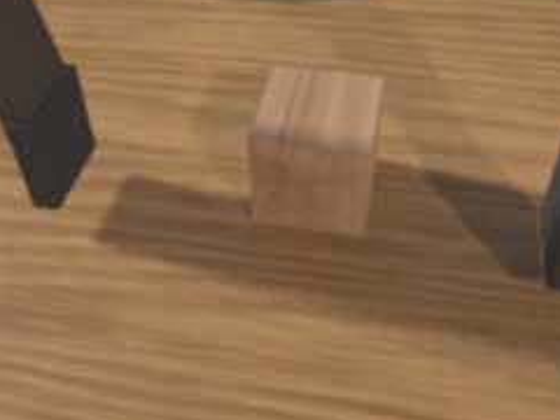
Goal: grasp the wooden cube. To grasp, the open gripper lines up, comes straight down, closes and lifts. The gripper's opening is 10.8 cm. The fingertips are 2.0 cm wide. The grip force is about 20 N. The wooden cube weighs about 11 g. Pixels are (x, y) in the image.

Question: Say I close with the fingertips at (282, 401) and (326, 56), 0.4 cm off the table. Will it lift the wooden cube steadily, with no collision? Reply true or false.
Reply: true
